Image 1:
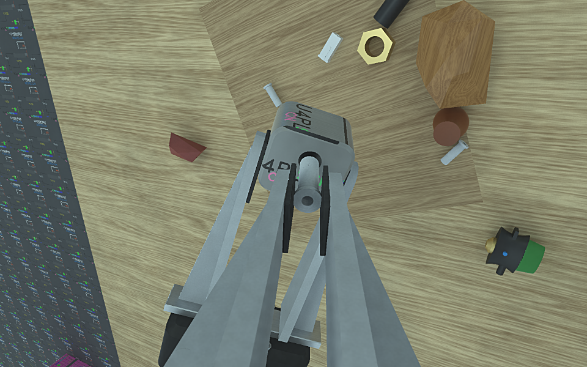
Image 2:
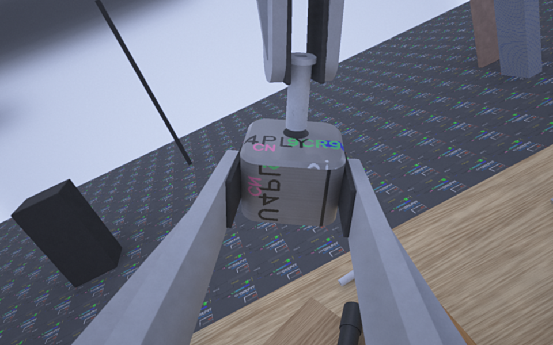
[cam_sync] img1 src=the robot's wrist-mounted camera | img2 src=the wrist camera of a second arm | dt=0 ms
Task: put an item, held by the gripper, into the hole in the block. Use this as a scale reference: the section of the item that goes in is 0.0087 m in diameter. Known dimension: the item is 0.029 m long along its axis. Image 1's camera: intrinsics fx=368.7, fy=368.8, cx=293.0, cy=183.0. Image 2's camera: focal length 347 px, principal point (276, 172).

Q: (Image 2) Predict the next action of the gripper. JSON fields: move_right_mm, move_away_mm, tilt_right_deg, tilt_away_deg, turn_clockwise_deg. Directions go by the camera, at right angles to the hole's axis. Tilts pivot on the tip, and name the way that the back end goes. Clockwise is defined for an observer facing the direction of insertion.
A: {"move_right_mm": 0.1, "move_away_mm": 0.0, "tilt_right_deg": 0, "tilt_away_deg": -2, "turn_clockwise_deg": 0}
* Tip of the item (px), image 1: (309, 164)
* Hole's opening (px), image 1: (309, 161)
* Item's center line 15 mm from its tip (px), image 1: (308, 182)
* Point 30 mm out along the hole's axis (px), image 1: (307, 200)
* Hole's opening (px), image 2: (295, 132)
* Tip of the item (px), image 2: (296, 126)
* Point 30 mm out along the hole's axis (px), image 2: (301, 61)
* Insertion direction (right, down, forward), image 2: [-0.04, 0.83, 0.55]
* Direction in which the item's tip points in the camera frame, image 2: [-0.04, 0.85, 0.52]
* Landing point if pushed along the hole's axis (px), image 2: (295, 132)
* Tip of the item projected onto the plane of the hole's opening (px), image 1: (309, 161)
